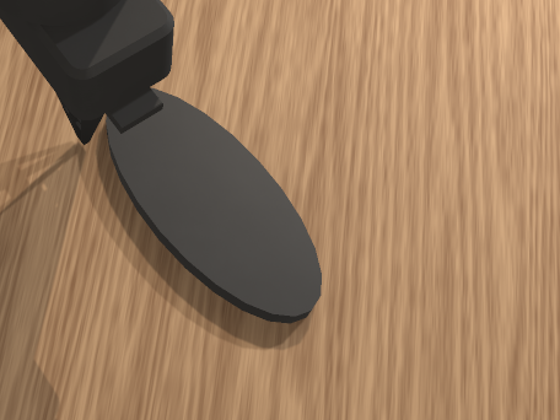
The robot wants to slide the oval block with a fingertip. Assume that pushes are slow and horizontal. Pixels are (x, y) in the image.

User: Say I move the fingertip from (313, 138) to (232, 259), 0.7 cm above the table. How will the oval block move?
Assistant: It slides, and turns clockwise by about 30° (seen from above).

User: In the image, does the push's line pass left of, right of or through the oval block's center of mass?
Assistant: Right of it

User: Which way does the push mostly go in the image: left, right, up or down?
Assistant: down
